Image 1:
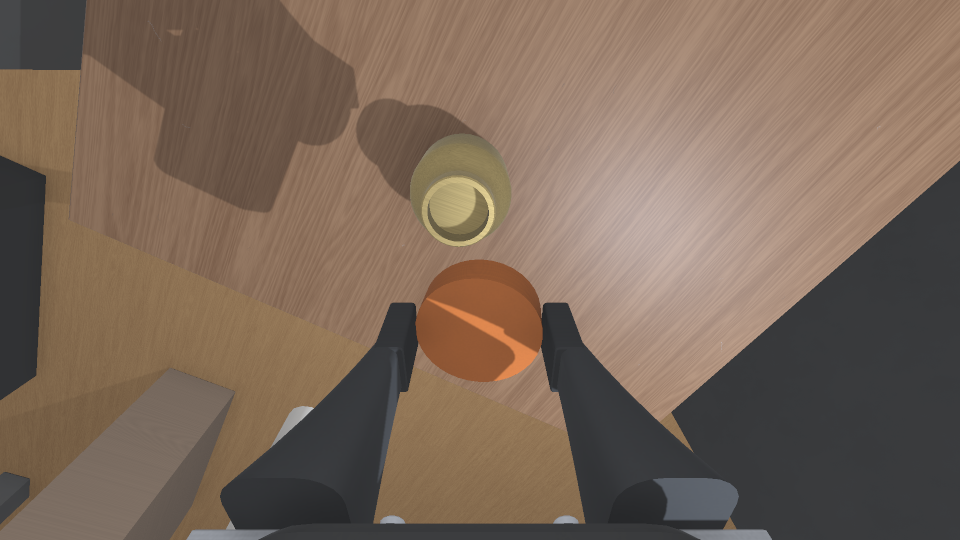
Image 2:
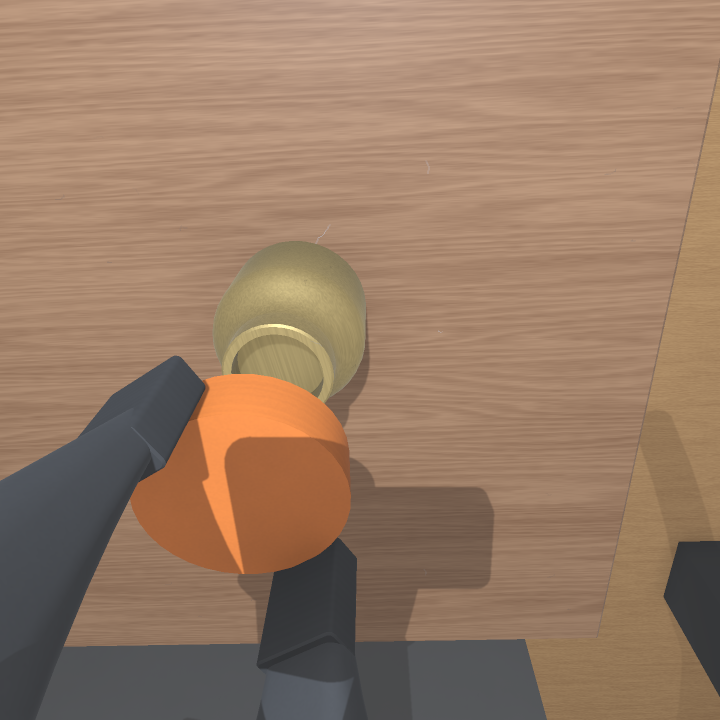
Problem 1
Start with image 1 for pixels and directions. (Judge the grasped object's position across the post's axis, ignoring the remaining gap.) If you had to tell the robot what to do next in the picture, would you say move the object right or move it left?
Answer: I'd say move it left.
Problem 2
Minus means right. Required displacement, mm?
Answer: 15.2 mm
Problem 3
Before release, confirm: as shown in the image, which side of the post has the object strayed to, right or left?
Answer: Right
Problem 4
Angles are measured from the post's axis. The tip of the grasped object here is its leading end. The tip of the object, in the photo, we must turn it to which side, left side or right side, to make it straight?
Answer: left
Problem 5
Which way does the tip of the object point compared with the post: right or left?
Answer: Right
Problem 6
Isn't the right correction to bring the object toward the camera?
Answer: Yes
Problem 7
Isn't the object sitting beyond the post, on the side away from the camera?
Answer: Yes
